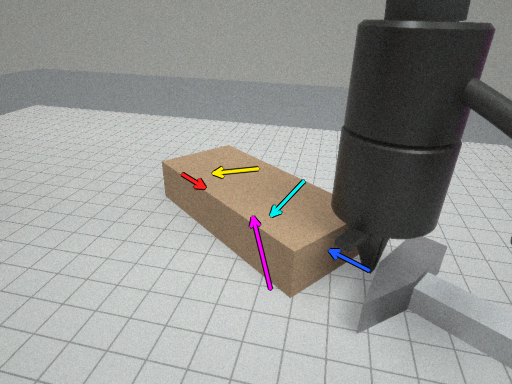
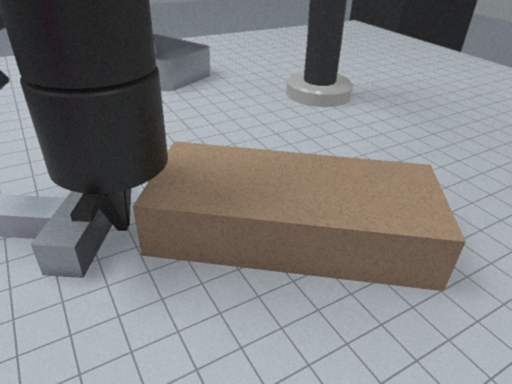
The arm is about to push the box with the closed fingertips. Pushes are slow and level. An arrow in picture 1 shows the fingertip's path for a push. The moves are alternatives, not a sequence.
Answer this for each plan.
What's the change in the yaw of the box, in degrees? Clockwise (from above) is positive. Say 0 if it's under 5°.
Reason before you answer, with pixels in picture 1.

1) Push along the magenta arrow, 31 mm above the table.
Center of mass: (251, 202)
Path: (270, 288) to (253, 217)
Looking along the push, its line passes 4 mm left of the center of mass.
The fingertip meets that side 58° from head-on, so it slides along it, and the force ends up right of the center of mass.
That turns it counterclockwise.
Answer: -13

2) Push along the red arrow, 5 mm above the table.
Center of mass: (251, 202)
Path: (182, 174) to (204, 187)
Looking along the push, its line passes 1 mm left of the center of mass.
That leaves almost no lever to turn it.
Answer: 0
